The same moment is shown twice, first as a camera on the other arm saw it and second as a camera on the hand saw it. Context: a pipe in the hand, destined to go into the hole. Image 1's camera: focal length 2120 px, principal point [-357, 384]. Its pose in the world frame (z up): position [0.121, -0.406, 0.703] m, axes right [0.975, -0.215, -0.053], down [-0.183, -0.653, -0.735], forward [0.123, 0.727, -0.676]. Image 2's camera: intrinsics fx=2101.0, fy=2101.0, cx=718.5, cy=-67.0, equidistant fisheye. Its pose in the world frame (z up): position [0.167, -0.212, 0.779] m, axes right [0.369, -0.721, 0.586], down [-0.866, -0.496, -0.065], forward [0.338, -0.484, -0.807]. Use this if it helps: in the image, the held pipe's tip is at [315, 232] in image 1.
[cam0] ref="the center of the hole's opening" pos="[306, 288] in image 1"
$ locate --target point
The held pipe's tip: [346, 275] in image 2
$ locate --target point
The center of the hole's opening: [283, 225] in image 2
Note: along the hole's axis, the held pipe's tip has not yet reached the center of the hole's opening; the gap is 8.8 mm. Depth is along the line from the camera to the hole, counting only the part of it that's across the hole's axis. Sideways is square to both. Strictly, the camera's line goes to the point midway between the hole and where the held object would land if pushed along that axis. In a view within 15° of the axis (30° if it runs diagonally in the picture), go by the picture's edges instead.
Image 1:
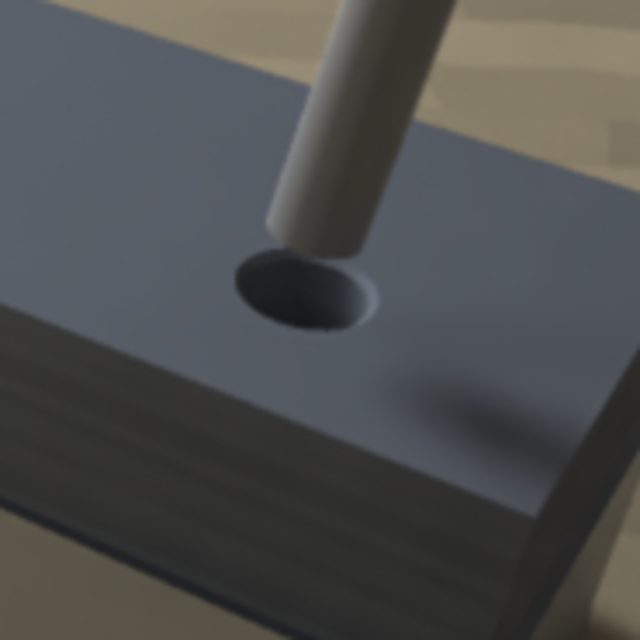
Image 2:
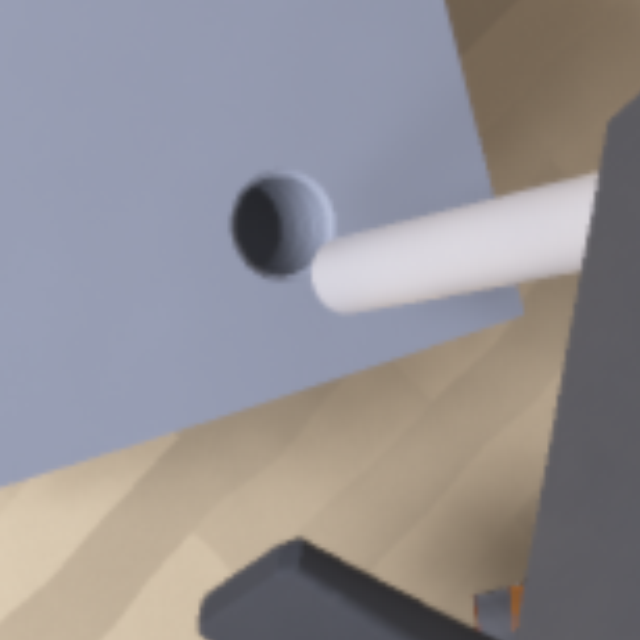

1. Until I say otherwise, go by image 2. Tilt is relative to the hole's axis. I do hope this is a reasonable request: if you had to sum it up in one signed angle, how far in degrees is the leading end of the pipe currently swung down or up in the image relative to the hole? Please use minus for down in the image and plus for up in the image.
-5°
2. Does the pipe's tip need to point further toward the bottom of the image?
No
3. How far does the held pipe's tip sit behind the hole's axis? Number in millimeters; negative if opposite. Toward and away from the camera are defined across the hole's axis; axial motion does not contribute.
2.4
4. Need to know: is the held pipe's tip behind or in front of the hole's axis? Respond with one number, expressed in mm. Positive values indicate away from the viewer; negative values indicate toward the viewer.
2.4
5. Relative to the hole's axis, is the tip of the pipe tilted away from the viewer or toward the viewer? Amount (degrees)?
toward, 3°
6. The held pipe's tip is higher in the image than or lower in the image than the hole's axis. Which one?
lower
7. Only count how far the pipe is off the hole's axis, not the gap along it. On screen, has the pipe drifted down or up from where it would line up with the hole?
Down
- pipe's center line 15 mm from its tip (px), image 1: [380, 53]
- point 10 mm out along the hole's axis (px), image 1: [331, 181]
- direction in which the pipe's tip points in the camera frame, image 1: [-0.11, 0.78, 0.61]
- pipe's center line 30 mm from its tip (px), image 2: [517, 238]
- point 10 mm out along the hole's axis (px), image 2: [325, 222]
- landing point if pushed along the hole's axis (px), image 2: [308, 275]
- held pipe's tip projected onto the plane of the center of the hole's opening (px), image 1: [292, 327]
